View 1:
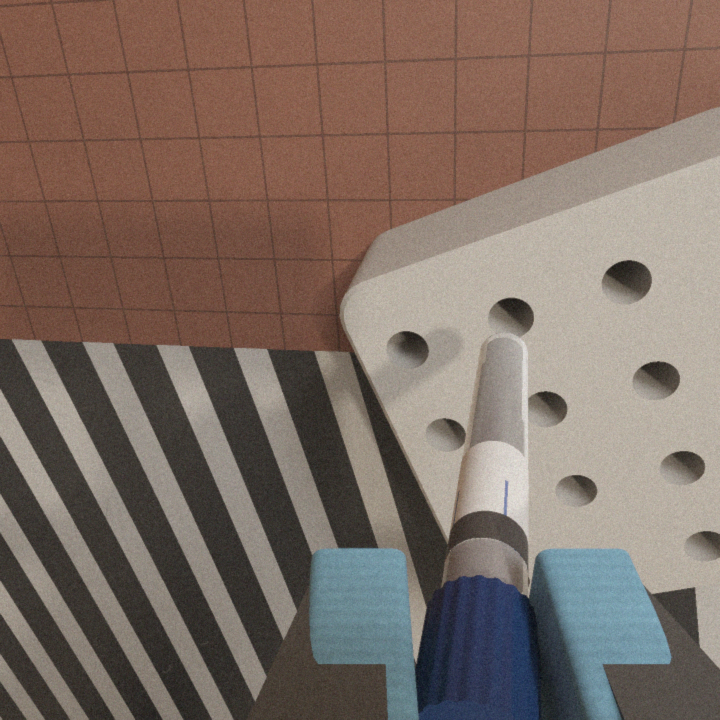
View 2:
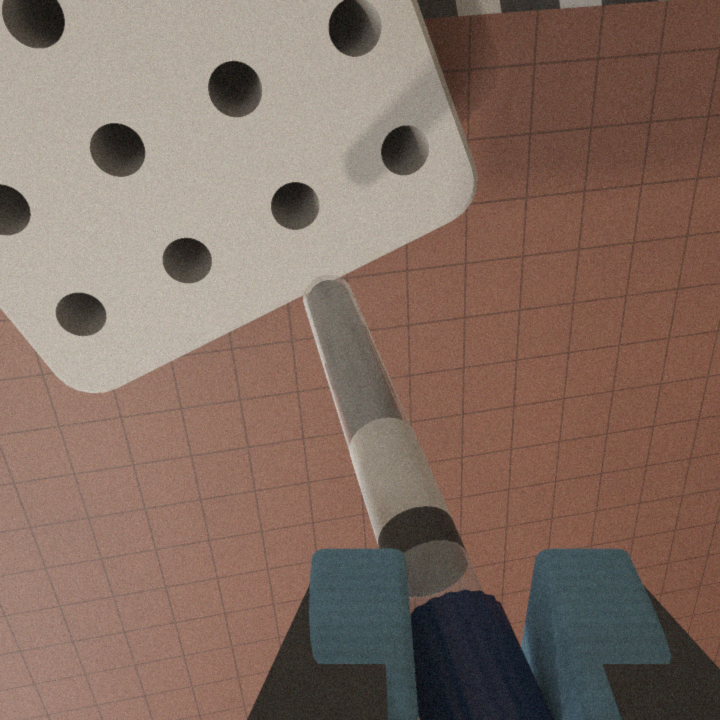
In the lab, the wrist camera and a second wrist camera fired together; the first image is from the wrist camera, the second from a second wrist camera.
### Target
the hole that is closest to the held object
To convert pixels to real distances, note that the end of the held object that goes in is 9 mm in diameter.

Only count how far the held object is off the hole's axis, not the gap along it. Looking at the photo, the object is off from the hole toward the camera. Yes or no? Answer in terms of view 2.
No
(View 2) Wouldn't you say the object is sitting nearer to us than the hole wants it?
No
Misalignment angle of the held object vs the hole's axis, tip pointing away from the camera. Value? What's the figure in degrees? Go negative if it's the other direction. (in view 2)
-6
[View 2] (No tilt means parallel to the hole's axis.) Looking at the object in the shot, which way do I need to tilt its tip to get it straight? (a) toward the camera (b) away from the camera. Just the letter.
b
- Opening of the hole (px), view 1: (511, 318)
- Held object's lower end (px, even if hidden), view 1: (503, 352)
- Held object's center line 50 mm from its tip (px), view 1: (491, 501)
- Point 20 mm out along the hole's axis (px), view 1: (510, 358)
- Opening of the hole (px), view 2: (295, 206)
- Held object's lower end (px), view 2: (327, 295)
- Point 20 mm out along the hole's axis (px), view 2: (306, 235)
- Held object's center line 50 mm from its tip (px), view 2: (397, 483)
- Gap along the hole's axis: 32 mm
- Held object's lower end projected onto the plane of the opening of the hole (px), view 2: (306, 238)
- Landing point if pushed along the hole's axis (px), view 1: (505, 288)
